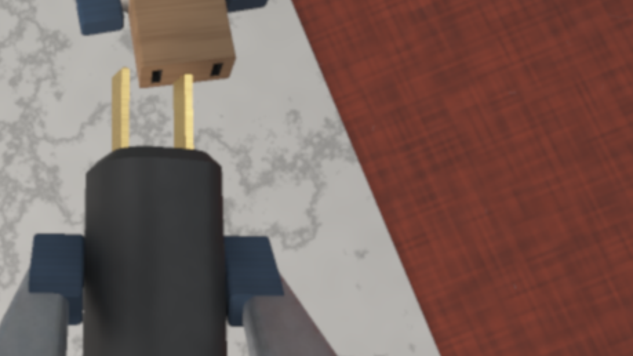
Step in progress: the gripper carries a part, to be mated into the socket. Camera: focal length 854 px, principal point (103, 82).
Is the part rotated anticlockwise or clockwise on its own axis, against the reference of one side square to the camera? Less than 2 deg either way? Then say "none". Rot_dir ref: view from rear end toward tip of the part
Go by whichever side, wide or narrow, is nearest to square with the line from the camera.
clockwise
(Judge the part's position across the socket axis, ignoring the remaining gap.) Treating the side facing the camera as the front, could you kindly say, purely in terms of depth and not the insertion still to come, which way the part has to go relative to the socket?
Toward the back
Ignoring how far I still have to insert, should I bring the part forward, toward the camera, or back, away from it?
I should bring it back.
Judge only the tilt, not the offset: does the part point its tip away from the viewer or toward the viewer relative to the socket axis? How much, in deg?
5 deg toward
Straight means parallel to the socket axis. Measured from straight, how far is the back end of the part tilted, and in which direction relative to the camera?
5°, away from the camera
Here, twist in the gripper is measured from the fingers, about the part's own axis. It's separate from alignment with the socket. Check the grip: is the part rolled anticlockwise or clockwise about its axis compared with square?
clockwise
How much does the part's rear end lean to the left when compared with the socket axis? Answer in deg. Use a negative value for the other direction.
8
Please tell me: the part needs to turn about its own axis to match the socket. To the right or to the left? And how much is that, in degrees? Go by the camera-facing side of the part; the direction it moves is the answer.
16 deg left
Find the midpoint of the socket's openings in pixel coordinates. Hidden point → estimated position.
(186, 73)
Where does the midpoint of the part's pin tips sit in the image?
(151, 74)
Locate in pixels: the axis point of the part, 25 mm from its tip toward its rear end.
(152, 203)
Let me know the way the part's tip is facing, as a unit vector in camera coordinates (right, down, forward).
[0.01, -0.96, 0.28]
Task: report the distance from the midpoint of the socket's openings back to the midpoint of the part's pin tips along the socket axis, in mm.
4
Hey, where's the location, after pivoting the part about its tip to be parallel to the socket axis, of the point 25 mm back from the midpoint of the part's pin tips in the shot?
(171, 199)
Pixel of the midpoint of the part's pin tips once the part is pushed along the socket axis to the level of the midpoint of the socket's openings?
(148, 54)
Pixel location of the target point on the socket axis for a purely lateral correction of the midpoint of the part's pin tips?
(189, 91)
